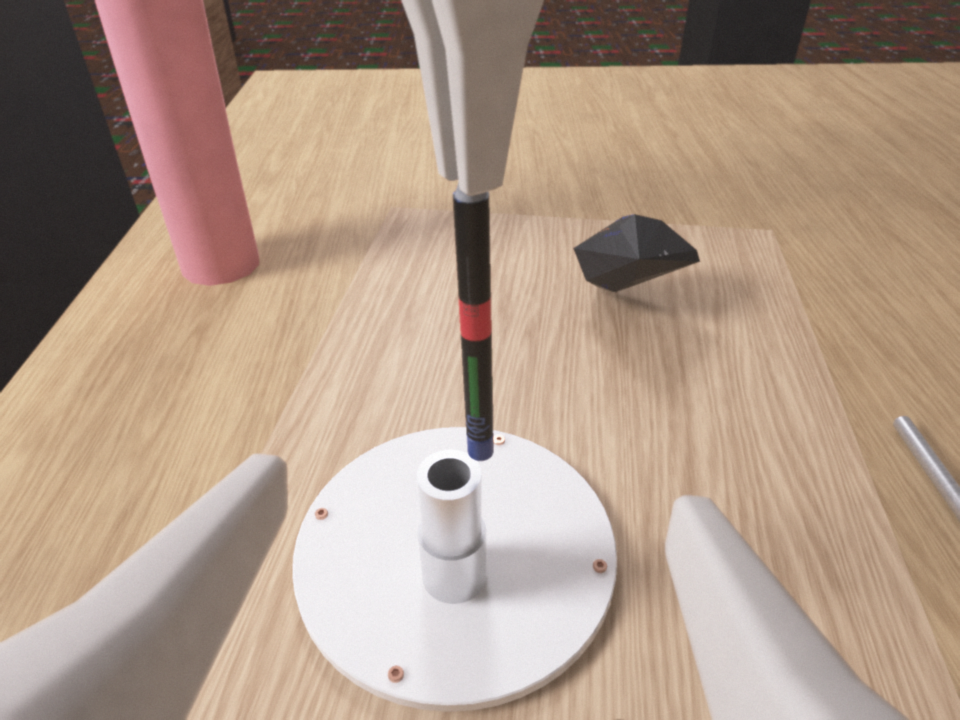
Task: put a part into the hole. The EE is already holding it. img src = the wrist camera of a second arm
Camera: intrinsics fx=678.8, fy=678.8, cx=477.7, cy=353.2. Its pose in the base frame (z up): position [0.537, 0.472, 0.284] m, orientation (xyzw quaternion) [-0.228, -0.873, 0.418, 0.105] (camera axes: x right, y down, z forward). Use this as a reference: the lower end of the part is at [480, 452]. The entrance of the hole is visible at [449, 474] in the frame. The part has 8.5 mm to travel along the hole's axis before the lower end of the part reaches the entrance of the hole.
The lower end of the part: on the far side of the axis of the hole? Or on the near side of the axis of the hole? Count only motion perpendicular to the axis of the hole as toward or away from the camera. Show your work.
Leading end at [480, 452], hole at [449, 474]
Gap along the axis ≈ 8.5 mm
Pushed straight in, it lands at [480, 467]
Its miss has a component of 5.2 px to the far side
Scale that way ≈ 1.95 px/mm
Offset = 5.2 / 1.95 = 2.7 mm
Answer: far side
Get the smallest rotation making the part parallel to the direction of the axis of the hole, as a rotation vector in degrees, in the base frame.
[2, -2, 0]
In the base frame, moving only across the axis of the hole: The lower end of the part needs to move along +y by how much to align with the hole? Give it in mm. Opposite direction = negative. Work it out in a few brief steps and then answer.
Move right ≈ -12.4 mm, along [-0.89, 0.45, 0.00]
Move to the far side ≈ -2.7 mm, along [-0.45, -0.89, 0.00]
y: -12.4 × 0.45 + -2.7 × -0.89 = -3.2 mm
Answer: -3.2
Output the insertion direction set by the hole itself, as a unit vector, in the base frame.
[0.00, 0.00, -1.00]
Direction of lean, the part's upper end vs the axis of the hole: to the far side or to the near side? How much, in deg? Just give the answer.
near side, 3°
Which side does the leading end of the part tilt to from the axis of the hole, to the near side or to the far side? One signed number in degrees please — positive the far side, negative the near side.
3
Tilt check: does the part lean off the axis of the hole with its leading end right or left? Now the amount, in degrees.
right, 1°
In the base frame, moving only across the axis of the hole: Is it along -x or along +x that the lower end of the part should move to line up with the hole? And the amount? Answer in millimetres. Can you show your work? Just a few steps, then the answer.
Move right ≈ -12.4 mm, along [-0.89, 0.45, 0.00]
Move to the far side ≈ -2.7 mm, along [-0.45, -0.89, 0.00]
x: -12.4 × -0.89 + -2.7 × -0.45 = 12.3 mm
Answer: +x, 12.3 mm
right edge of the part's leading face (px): [491, 452]
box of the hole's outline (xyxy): [426, 457, 471, 491]
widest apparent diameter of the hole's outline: 44 px
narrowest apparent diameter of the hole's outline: 34 px
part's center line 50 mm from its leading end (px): [476, 355]
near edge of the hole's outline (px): [449, 491]
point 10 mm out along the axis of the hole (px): [448, 456]
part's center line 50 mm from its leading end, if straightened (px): [479, 351]
